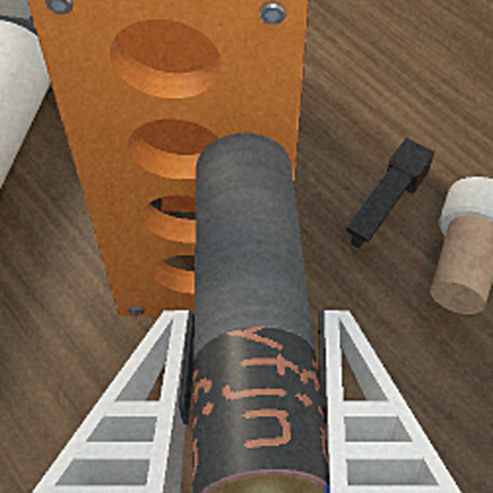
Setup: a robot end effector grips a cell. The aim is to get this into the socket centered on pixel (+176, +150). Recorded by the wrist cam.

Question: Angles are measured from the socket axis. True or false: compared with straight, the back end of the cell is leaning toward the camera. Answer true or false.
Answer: true

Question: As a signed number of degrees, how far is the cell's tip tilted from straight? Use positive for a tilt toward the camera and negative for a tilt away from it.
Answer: -11°

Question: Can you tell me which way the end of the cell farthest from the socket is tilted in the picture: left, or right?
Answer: Right

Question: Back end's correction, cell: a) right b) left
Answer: b

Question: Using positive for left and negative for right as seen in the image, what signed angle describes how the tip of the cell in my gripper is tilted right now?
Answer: 5°

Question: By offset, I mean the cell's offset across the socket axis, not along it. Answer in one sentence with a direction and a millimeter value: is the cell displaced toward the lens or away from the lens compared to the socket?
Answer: It is displaced 2 mm toward the lens.

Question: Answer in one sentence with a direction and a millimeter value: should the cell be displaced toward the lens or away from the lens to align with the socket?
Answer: It should be displaced 2 mm away from the lens.

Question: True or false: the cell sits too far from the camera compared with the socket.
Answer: False

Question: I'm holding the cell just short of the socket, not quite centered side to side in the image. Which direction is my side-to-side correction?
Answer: Leftward.

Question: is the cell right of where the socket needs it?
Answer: yes

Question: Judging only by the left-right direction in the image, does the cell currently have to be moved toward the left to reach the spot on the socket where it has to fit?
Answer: Yes
